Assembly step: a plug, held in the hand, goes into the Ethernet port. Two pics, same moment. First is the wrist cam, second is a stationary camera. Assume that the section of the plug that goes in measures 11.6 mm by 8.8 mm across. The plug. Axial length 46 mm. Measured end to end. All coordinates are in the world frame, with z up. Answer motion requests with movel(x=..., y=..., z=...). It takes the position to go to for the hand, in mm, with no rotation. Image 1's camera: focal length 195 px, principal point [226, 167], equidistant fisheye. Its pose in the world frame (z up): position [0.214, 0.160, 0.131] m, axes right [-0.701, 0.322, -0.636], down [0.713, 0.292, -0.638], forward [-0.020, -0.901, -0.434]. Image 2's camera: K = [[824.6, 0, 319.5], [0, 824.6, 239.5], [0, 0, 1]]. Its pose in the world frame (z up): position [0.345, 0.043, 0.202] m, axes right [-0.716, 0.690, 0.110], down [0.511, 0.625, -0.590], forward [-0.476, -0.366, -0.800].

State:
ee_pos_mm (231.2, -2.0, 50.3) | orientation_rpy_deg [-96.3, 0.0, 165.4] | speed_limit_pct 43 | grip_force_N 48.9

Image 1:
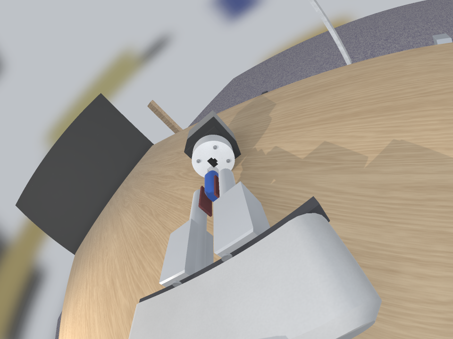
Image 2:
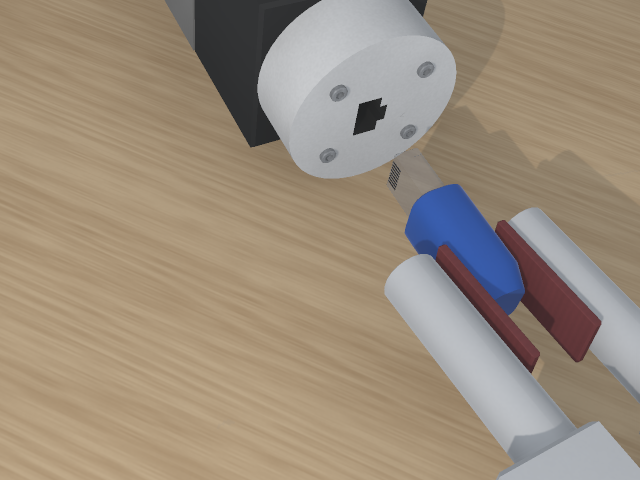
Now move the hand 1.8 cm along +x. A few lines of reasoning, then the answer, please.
Now at (231.2, -2.0, 50.3)
Move by (18.0, 0.0, 0.0)
x: 231.2 + 18.0 = 249.2
y: -2.0 + 0.0 = -2.0
z: 50.3 + 0.0 = 50.3
So: movel(x=249.2, y=-2.0, z=50.3)
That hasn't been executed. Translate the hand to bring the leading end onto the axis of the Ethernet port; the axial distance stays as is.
movel(x=231.1, y=-2.0, z=50.2)
